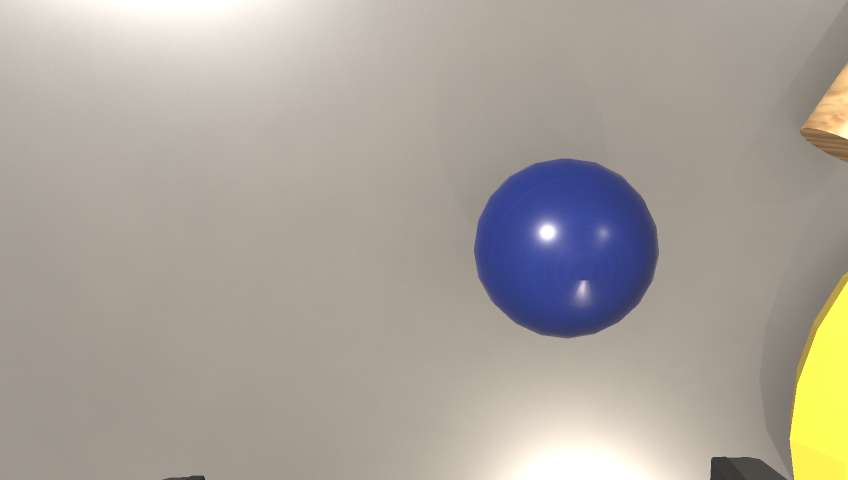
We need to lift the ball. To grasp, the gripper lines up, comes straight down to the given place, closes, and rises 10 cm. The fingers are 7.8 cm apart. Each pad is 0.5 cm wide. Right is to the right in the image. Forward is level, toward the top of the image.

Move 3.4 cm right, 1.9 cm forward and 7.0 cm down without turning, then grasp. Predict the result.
It's held firmly, and lifts cleanly.

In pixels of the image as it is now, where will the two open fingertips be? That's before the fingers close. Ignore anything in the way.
(431, 262) and (731, 248)

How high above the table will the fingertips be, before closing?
2.9 cm

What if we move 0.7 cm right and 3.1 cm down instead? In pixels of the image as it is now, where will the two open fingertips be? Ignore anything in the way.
(295, 396) and (675, 381)

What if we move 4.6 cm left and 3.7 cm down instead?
(61, 381) and (418, 367)

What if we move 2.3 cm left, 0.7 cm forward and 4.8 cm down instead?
(185, 334) and (519, 319)

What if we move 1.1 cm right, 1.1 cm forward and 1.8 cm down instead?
(298, 375) and (734, 357)

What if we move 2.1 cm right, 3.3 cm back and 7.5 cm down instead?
(383, 430) and (655, 419)
